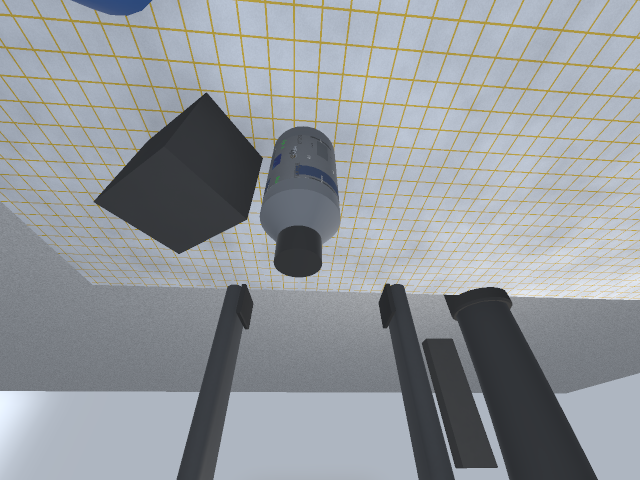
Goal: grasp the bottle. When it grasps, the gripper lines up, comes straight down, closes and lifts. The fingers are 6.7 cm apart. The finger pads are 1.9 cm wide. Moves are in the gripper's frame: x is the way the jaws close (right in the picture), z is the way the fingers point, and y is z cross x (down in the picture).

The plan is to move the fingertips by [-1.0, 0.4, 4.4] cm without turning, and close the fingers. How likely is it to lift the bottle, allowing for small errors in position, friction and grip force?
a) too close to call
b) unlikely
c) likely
c
